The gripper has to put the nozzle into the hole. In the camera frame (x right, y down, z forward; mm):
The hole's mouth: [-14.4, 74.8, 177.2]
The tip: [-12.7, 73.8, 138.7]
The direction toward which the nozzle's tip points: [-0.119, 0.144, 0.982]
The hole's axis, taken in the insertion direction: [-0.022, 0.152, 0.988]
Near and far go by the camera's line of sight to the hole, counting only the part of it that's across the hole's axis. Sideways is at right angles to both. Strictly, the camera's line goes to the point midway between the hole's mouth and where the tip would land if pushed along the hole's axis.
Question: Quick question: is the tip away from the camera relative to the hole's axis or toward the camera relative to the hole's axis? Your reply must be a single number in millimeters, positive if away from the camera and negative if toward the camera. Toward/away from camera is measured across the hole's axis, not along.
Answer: 4.6
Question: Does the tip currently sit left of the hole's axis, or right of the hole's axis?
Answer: right
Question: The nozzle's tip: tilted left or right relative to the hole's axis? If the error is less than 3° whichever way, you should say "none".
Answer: left
